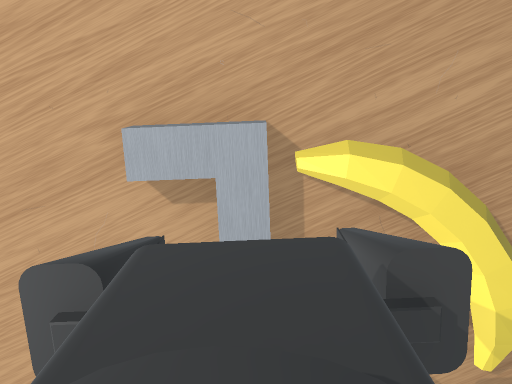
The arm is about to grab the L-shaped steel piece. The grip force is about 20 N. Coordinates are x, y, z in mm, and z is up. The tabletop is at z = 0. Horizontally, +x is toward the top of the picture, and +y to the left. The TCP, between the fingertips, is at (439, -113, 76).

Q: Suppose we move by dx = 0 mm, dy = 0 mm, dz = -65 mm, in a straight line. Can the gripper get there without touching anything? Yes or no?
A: Yes

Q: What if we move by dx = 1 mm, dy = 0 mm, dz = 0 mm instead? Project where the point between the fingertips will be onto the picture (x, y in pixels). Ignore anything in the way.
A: (250, 235)

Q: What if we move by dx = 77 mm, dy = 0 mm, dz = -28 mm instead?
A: (251, 42)
